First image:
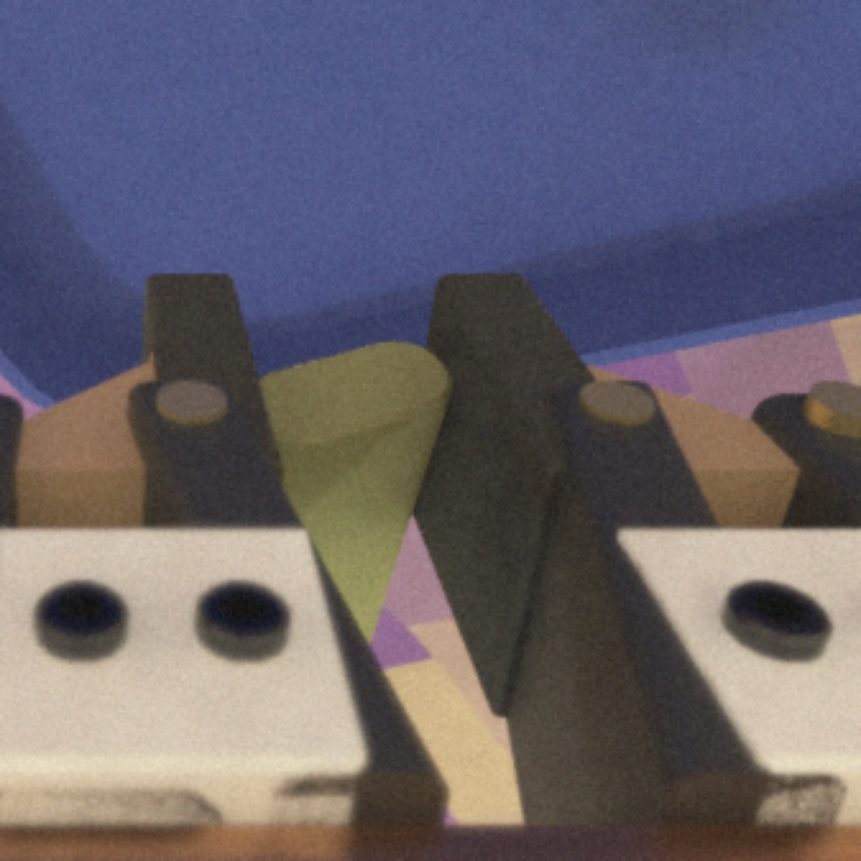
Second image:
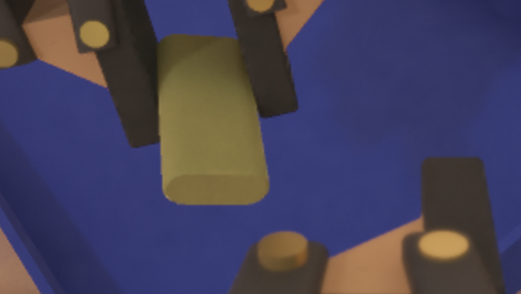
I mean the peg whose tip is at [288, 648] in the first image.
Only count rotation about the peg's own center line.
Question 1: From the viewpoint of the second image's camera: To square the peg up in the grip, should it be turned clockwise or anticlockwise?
Anticlockwise
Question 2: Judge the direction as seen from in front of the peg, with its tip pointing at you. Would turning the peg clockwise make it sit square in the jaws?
No
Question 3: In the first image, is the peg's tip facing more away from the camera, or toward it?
Away
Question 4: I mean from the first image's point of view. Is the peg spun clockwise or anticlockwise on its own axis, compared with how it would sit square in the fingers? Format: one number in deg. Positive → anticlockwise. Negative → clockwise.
20
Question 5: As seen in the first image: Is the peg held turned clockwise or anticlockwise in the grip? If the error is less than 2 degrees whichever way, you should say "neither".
Anticlockwise
